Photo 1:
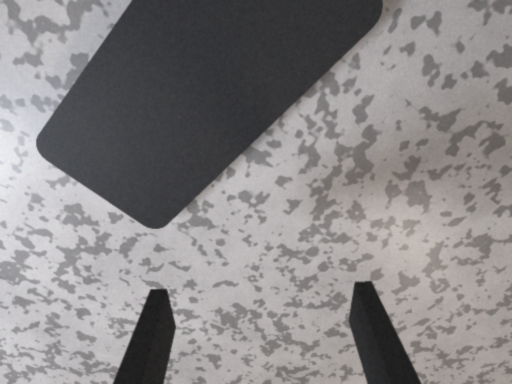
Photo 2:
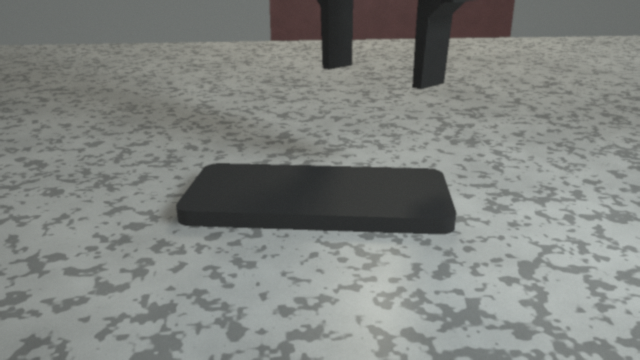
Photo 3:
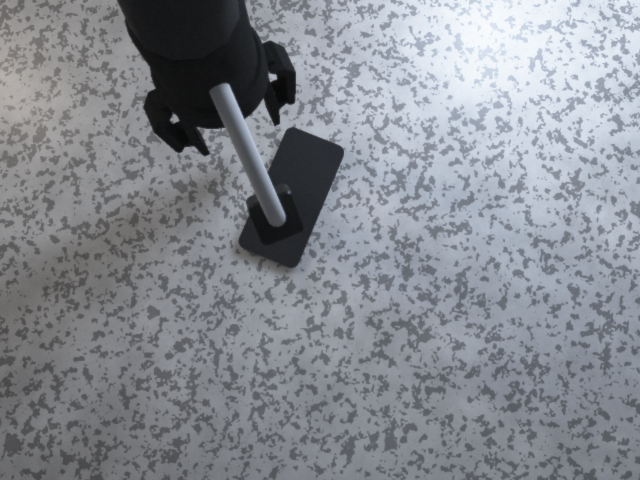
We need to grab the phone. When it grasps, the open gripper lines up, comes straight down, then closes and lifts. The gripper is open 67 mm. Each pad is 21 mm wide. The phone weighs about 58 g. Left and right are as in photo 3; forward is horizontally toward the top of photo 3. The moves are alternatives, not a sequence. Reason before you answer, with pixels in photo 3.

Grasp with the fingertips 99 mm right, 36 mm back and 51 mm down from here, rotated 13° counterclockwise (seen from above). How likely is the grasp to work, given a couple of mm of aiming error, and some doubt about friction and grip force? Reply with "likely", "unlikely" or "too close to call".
Open fingertips: (313, 197) and (364, 159)
Their height above the table: 3 mm
Way in: a finger hits the phone at (314, 208).
Answer: unlikely

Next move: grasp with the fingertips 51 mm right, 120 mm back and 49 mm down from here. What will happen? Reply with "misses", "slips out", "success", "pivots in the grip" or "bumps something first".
Open fingertips: (262, 272) and (322, 246)
Their height above the table: 5 mm
Way in: clear.
The fingers overlap it by 3 mm from their tips.
They meet a corner or a slope.
That's too steep for friction to hold.
Answer: slips out
